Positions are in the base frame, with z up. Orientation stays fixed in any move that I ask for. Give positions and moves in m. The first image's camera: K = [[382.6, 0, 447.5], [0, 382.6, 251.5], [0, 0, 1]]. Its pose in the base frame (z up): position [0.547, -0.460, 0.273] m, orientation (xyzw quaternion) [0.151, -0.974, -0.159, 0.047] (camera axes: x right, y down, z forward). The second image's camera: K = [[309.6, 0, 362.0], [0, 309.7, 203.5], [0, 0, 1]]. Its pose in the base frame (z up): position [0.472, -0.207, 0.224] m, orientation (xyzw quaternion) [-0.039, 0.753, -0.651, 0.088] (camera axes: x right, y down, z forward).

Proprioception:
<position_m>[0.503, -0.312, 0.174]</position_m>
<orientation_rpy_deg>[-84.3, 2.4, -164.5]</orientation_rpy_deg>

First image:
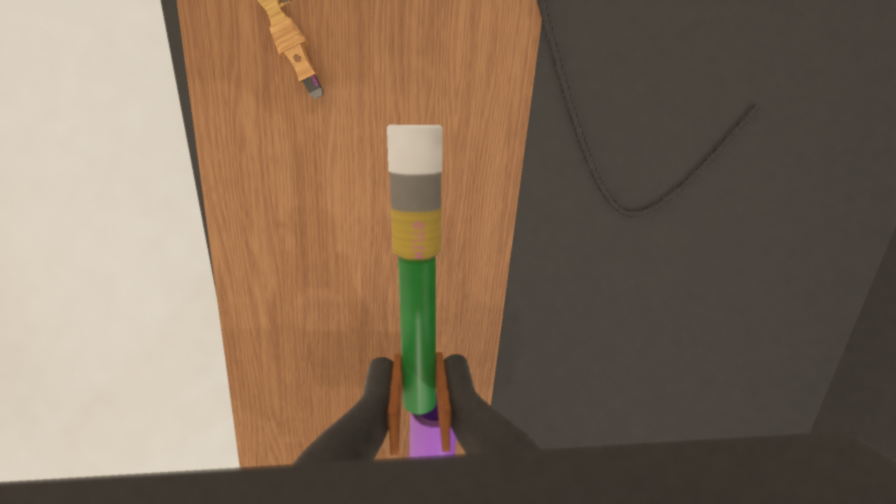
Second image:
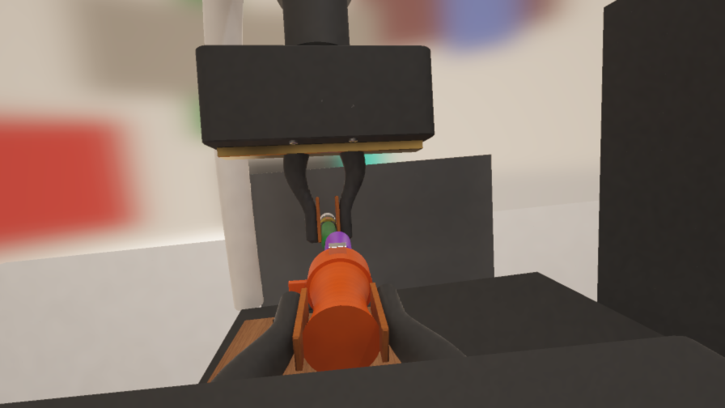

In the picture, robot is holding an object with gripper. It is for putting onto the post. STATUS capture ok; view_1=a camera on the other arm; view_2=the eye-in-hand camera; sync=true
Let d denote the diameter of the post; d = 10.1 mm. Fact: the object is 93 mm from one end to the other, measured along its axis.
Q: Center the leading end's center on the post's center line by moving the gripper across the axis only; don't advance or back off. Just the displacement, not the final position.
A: [0.004, 0.001, 0.000]
